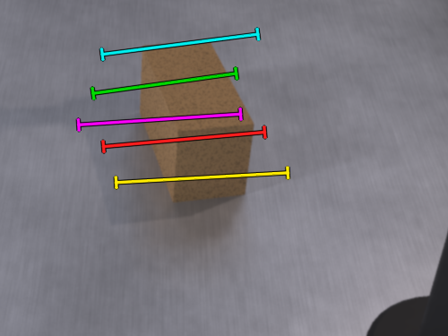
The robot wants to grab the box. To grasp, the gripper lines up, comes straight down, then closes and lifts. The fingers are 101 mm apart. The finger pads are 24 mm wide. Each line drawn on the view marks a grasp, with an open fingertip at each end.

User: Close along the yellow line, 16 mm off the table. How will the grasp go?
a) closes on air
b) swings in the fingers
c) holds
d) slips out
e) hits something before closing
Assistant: c
